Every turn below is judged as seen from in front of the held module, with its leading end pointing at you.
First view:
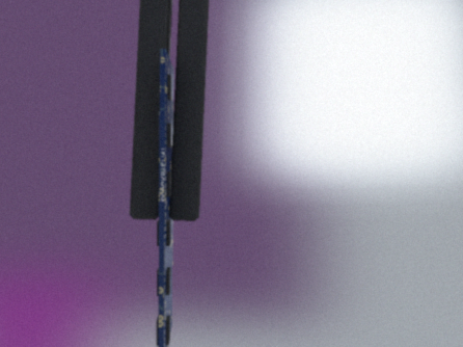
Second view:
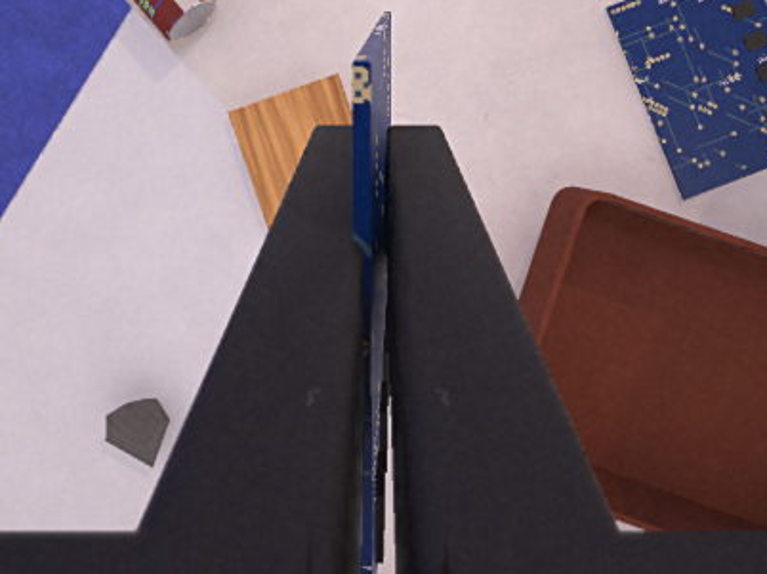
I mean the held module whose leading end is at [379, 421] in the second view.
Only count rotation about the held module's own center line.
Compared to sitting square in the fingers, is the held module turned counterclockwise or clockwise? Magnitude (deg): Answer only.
Counterclockwise, 2°
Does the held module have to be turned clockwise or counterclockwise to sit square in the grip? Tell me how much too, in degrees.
Clockwise, 2°
